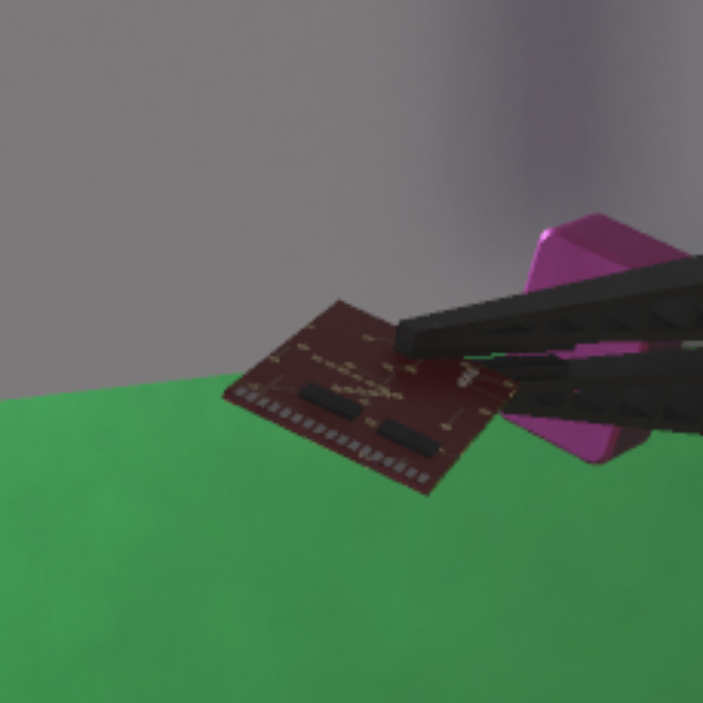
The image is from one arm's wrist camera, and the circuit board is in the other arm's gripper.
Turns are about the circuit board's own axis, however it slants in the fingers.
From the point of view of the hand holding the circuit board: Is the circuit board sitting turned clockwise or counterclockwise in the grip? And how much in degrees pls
6° counterclockwise

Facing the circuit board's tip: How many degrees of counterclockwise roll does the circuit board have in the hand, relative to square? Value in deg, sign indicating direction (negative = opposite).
-6

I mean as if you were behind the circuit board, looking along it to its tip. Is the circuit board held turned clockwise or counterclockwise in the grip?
Counterclockwise

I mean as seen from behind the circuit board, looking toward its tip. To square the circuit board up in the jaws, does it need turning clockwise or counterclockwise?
Clockwise
